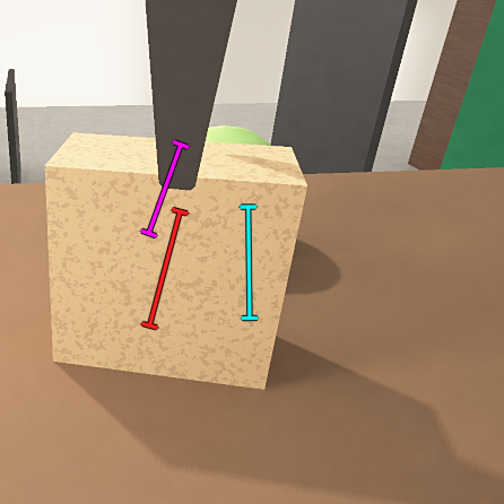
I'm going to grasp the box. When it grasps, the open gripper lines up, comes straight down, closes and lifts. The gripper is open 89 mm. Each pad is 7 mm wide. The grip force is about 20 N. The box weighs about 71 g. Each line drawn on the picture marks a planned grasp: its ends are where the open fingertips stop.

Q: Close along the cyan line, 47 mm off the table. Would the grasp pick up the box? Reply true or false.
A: true
